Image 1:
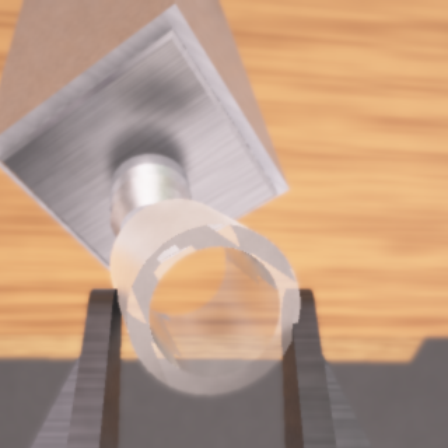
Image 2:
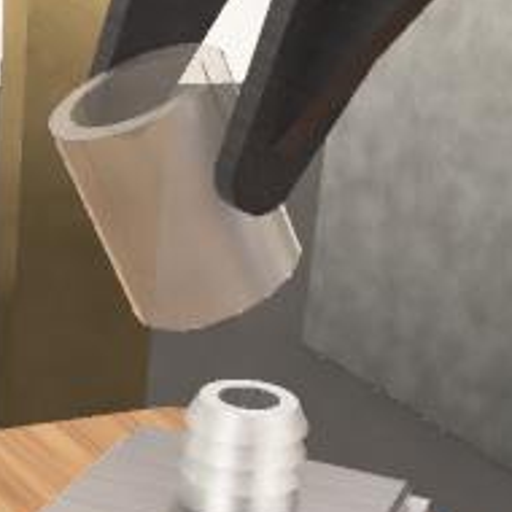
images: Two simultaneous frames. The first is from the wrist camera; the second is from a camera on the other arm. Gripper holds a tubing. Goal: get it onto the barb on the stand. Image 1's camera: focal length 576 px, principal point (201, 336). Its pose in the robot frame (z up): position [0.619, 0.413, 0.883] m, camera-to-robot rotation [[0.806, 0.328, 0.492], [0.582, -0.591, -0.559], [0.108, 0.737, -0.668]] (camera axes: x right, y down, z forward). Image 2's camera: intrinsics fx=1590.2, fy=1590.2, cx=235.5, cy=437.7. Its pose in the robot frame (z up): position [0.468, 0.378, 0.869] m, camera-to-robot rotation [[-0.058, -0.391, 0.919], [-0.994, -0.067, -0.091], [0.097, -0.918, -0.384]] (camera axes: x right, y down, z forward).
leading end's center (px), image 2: (217, 279)
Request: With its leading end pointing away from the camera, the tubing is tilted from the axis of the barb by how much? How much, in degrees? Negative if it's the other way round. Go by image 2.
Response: 13
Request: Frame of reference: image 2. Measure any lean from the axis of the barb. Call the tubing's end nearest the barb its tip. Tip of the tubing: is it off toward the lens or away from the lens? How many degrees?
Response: Away from the lens, 13°
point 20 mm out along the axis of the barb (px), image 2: (265, 249)
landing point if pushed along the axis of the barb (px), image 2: (206, 394)
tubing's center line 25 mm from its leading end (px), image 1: (212, 309)
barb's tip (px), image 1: (153, 232)
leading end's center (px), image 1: (177, 266)
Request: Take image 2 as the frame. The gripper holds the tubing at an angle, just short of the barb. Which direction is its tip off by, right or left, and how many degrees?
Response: Right, 25 degrees
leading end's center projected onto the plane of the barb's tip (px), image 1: (170, 211)
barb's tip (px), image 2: (249, 397)
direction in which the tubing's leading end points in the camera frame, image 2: [0.35, 0.77, 0.53]
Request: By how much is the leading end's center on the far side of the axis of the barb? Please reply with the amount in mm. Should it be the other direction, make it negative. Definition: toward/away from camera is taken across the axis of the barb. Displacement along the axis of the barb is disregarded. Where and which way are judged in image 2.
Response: -0.4
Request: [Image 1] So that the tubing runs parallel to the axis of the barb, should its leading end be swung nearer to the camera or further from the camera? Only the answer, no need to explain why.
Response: nearer
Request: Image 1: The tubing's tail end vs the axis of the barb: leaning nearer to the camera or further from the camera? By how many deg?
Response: nearer, 27°
